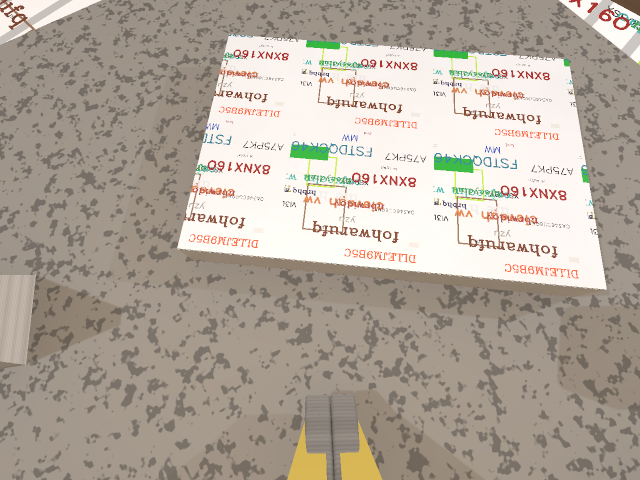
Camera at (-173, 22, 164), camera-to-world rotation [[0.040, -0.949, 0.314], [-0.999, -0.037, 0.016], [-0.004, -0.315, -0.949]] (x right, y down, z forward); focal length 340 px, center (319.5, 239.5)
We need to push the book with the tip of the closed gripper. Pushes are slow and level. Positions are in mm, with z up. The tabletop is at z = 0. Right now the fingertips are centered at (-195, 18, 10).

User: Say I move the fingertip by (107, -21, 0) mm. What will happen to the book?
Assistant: It slides along with almost no turn.

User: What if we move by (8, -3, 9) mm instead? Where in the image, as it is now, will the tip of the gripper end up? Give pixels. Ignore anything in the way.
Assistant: (338, 389)

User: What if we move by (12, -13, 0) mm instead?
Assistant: (363, 379)

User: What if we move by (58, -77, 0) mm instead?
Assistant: (500, 277)
